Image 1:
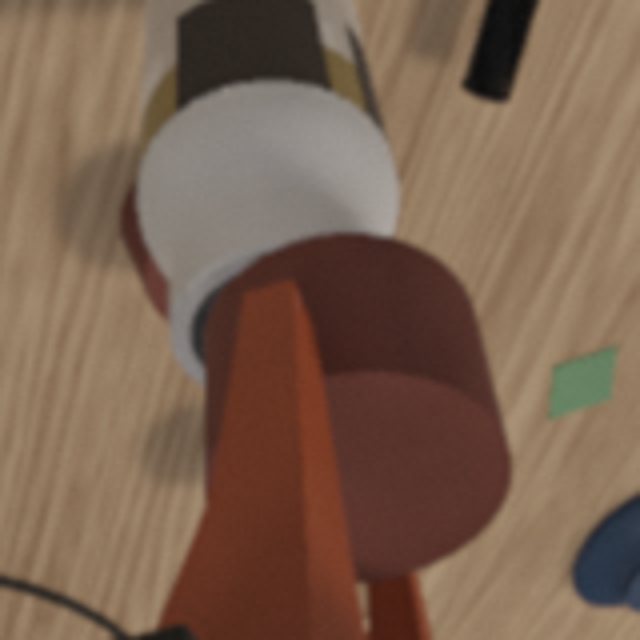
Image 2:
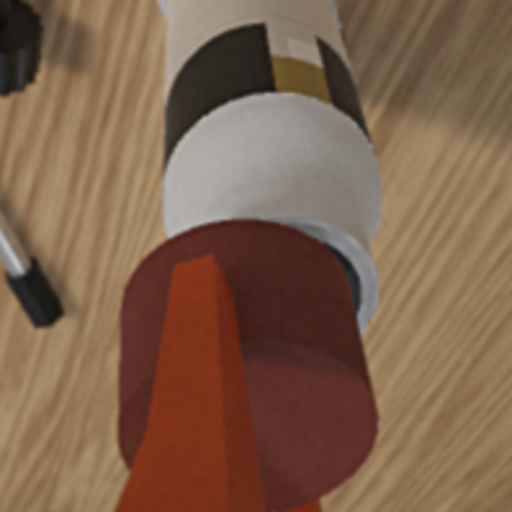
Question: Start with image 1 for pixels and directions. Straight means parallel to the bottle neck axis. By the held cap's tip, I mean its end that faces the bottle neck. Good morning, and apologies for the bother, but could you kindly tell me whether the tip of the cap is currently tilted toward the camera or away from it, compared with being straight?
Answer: Away
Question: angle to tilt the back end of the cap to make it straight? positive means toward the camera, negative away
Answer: -3.9°
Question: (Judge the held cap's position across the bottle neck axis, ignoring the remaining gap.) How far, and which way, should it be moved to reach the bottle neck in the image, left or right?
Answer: 7 mm left
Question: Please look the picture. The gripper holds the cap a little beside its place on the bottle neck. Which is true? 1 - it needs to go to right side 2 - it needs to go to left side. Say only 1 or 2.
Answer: 2
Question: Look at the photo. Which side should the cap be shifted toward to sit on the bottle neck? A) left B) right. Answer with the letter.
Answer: A
